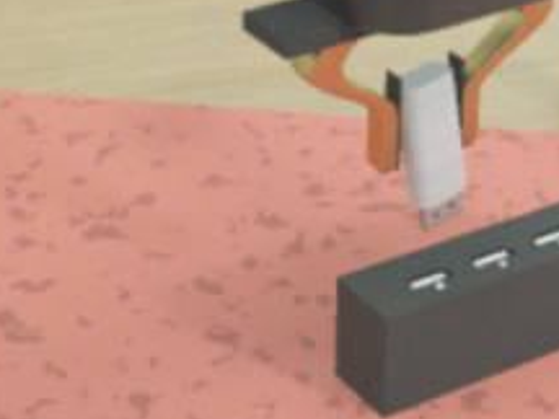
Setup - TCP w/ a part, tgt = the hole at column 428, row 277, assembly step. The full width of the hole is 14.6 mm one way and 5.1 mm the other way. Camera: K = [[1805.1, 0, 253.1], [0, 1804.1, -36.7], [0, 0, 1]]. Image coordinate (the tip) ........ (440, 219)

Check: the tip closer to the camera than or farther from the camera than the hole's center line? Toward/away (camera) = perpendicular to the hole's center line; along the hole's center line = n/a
Farther
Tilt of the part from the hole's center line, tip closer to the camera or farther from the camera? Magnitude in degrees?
4 degrees farther
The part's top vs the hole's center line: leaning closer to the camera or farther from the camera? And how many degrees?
4 degrees closer
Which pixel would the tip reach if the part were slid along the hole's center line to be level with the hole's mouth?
(438, 256)
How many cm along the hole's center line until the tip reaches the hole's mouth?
1.23 cm
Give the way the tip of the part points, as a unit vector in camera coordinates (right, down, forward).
[0.15, 0.89, 0.43]
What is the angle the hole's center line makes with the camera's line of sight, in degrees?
57
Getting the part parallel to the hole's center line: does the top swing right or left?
Right
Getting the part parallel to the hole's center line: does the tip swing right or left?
Left
